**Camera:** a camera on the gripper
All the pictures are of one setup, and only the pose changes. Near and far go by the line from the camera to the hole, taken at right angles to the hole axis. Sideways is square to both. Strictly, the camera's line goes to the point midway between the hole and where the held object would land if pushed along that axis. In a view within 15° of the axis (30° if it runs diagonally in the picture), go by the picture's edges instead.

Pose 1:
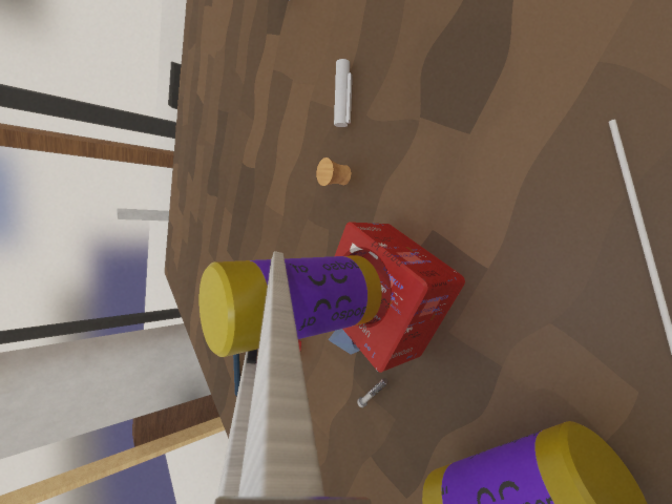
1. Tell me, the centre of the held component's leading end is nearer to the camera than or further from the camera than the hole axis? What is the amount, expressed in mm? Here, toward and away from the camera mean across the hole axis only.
Nearer, 1.2 mm
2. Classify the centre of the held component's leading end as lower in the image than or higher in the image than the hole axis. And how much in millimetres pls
Lower, 1.1 mm
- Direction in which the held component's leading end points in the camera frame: [0.77, -0.04, 0.64]
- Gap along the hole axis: 2.8 mm

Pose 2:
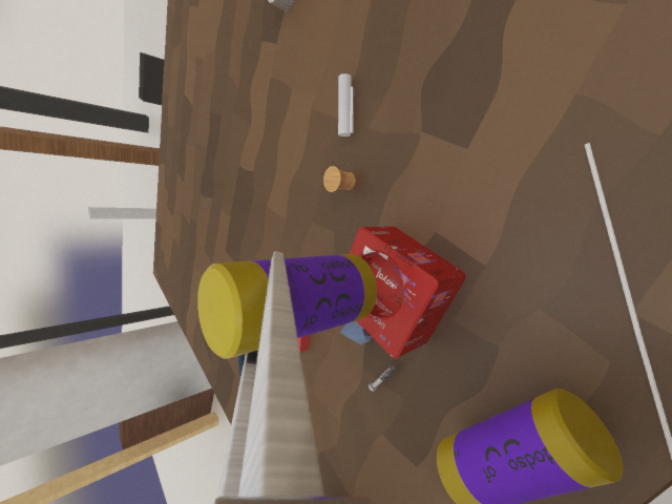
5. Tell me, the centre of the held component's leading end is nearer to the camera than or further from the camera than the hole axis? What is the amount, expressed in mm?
Nearer, 6.9 mm
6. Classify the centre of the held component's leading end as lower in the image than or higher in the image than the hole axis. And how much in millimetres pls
Higher, 2.0 mm
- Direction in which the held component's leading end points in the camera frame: [0.71, -0.05, 0.70]
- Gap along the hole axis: 28.7 mm

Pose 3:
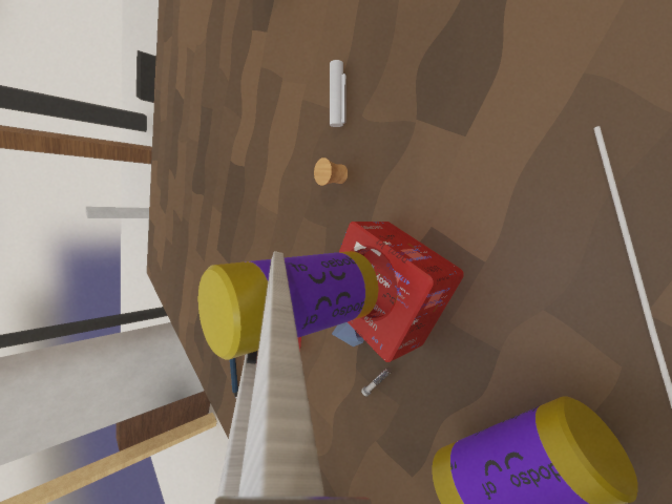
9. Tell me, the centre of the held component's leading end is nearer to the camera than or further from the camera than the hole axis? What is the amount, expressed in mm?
Nearer, 2.1 mm
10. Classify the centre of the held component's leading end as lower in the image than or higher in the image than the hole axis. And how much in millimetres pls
Higher, 1.2 mm
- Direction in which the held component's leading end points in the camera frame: [0.72, -0.08, 0.68]
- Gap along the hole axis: 13.1 mm

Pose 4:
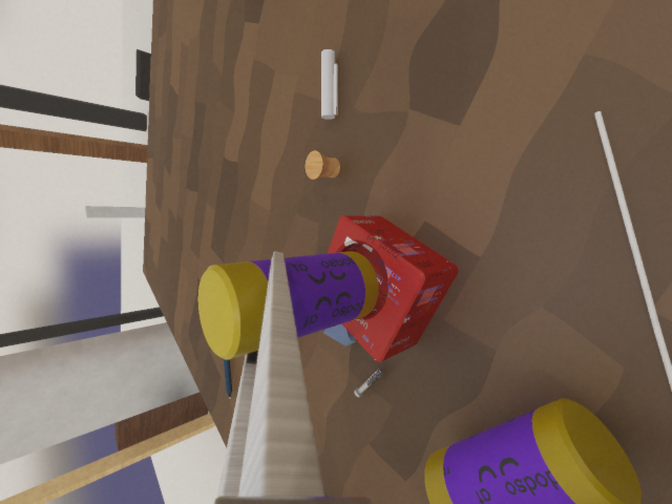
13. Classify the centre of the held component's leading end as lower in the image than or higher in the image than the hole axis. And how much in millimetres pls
Lower, 2.4 mm
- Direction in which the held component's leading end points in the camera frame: [0.73, -0.08, 0.68]
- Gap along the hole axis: 2.5 mm

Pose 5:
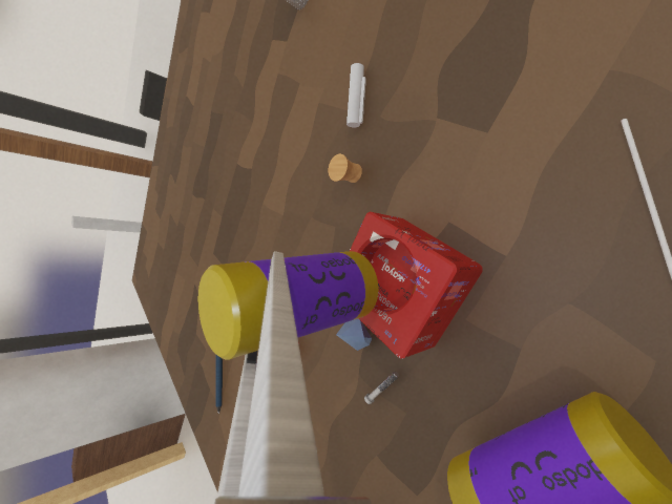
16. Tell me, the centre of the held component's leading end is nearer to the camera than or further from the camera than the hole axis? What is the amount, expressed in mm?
Further, 11.3 mm
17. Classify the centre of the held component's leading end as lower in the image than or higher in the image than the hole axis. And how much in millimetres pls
Lower, 5.5 mm
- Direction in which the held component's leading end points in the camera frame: [0.72, -0.08, 0.68]
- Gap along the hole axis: 13.9 mm

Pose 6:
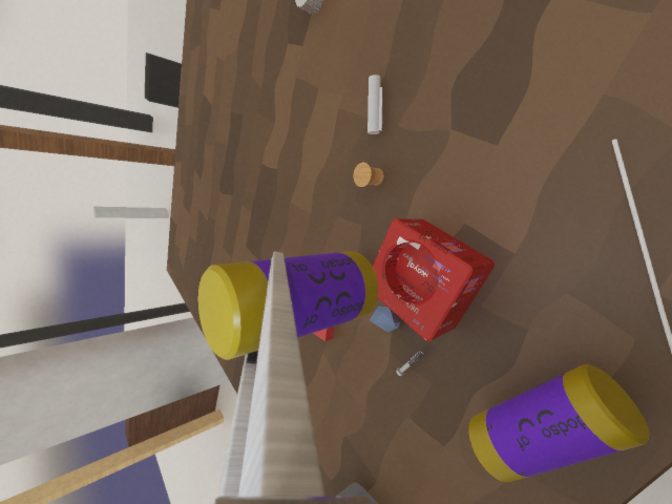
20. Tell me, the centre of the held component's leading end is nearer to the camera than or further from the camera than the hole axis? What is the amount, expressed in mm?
0.0 mm
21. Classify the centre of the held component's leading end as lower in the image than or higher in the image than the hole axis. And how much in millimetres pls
0.0 mm
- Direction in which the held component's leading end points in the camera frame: [0.72, -0.08, 0.68]
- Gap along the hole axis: 60.0 mm

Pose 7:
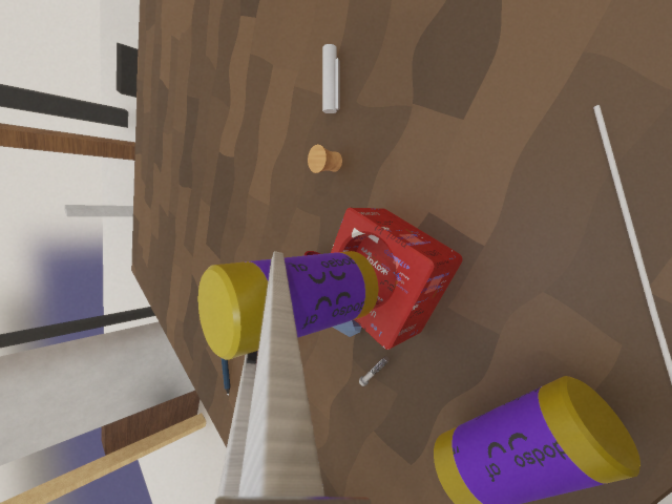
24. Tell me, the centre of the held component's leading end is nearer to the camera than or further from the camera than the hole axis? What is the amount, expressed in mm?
Further, 1.6 mm
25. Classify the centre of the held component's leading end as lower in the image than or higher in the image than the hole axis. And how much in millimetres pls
Lower, 7.4 mm
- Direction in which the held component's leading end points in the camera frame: [0.72, -0.08, 0.68]
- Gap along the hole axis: 10.5 mm

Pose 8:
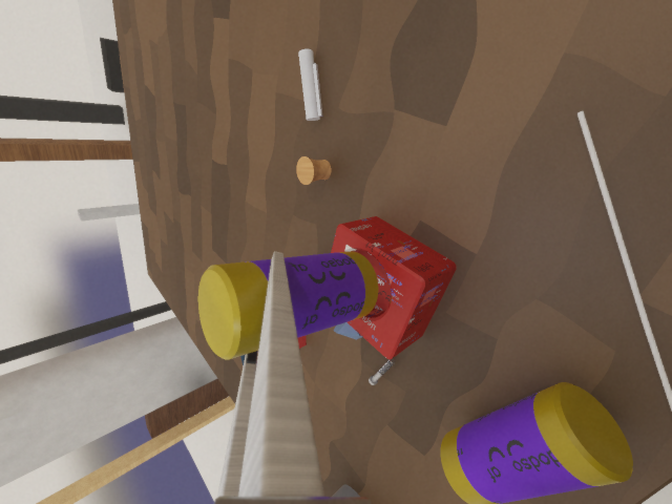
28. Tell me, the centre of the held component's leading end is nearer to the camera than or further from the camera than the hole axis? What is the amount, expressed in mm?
Nearer, 6.1 mm
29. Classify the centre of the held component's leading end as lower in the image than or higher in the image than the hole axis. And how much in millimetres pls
Higher, 2.2 mm
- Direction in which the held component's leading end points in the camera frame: [0.72, -0.08, 0.68]
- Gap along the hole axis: 10.1 mm
